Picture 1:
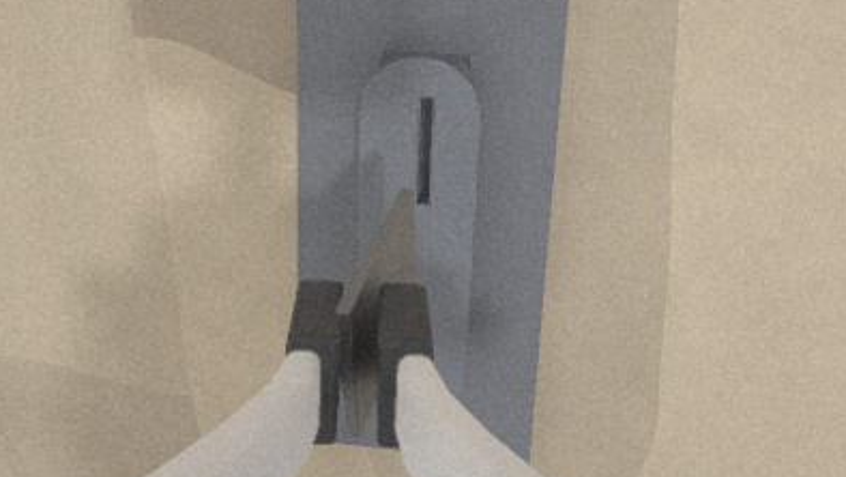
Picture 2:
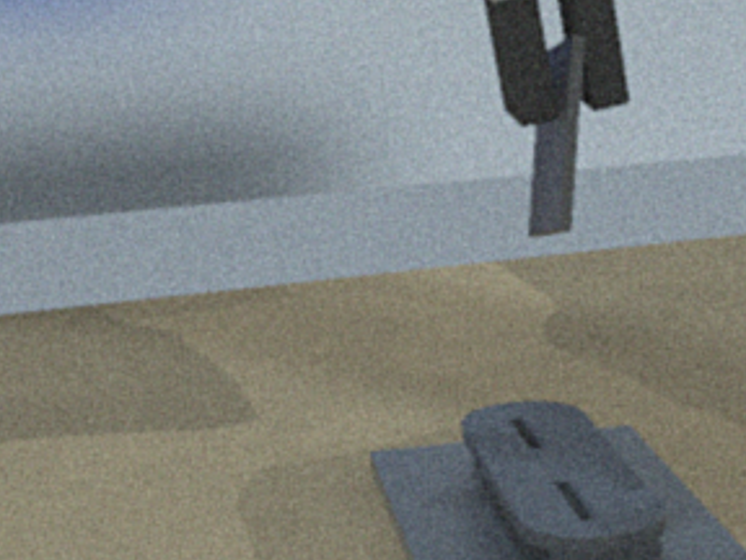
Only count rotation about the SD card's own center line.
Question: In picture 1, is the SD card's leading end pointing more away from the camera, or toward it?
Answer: away
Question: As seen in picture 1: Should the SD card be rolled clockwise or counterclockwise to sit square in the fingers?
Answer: clockwise
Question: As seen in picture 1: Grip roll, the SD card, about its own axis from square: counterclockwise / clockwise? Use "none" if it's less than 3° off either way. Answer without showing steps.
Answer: counterclockwise
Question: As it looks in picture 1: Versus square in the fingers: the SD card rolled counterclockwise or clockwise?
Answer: counterclockwise
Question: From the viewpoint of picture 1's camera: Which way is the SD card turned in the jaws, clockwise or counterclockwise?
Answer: counterclockwise
